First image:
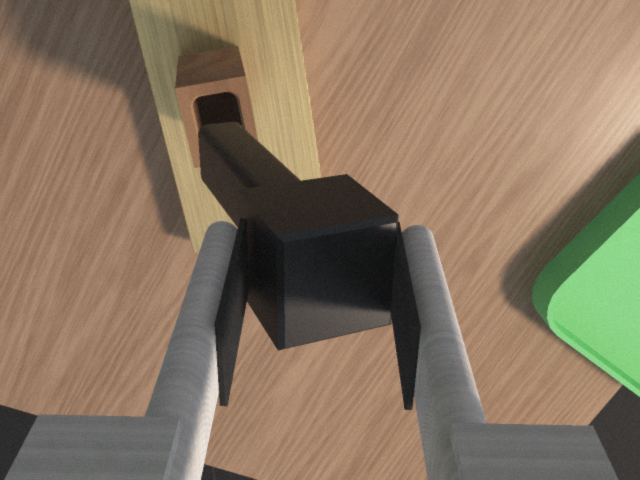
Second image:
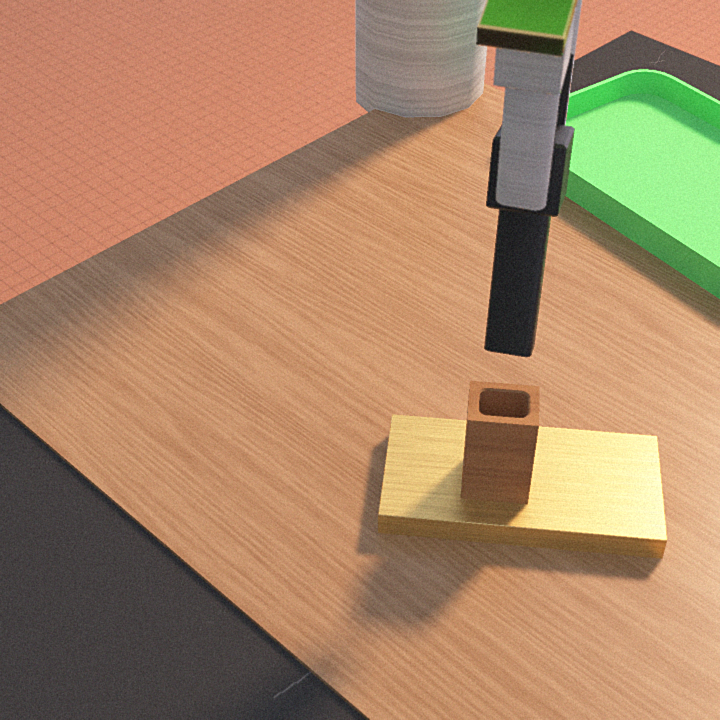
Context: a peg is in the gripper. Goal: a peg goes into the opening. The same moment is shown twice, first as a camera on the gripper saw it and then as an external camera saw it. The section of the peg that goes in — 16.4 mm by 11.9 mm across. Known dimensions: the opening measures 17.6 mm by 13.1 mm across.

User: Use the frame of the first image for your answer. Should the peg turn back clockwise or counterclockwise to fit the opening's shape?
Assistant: counterclockwise
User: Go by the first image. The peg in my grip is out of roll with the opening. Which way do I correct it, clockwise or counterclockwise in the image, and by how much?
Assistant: Counterclockwise, by 9°.
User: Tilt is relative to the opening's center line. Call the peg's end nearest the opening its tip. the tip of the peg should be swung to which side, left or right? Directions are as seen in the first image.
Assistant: right
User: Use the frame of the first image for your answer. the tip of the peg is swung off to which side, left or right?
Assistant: left
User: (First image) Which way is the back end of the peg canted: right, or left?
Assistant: It's canted right.
